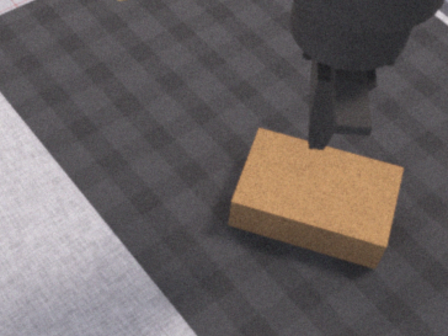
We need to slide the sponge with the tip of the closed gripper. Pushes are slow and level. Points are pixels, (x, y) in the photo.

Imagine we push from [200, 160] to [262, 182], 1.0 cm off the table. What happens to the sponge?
It slides along with almost no turn.

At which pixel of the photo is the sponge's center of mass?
[315, 196]

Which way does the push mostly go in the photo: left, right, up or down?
right
